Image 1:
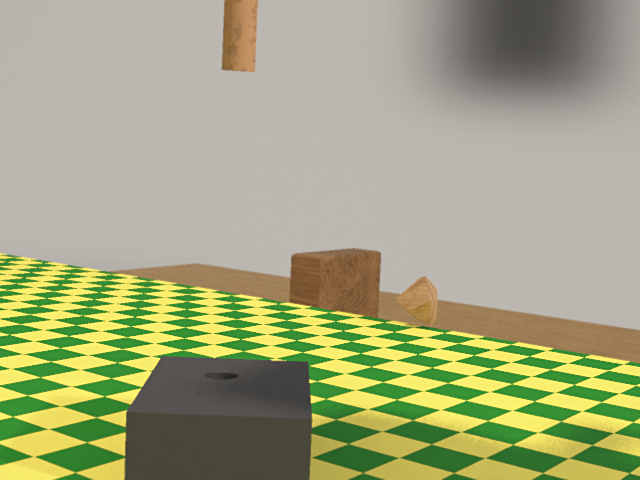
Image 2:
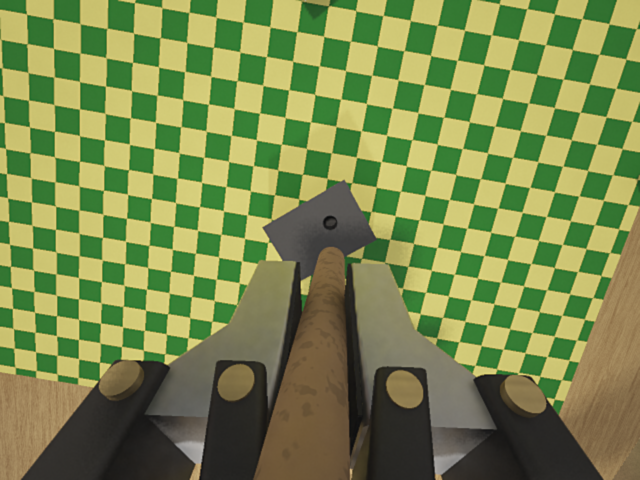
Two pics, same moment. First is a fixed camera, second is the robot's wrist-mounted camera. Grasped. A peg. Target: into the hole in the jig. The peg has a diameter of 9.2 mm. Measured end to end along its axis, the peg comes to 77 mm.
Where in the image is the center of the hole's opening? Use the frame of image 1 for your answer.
(221, 375)
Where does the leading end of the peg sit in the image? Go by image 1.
(238, 70)
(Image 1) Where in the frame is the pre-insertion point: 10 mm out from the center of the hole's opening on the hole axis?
(222, 340)
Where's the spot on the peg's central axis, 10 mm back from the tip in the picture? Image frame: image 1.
(239, 34)
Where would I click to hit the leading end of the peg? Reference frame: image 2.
(331, 259)
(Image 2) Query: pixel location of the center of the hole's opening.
(330, 222)
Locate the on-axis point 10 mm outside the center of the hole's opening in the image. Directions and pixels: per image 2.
(330, 224)
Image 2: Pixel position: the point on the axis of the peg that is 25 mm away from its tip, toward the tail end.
(327, 287)
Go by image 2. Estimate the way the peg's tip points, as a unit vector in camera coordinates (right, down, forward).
[0.08, -0.22, 0.97]
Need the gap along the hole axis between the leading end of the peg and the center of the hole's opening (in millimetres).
86.2
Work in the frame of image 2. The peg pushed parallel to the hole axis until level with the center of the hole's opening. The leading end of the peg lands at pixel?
(328, 226)
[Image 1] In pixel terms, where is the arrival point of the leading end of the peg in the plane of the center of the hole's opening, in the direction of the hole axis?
(226, 377)
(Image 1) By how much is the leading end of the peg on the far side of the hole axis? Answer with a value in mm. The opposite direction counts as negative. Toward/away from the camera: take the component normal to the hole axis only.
-2.1
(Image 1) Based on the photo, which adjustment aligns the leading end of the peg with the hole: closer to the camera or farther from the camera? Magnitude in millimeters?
2.1 mm farther
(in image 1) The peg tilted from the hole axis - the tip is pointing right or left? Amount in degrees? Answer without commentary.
0 deg
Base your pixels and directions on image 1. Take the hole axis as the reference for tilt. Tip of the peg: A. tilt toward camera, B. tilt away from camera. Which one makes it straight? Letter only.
A
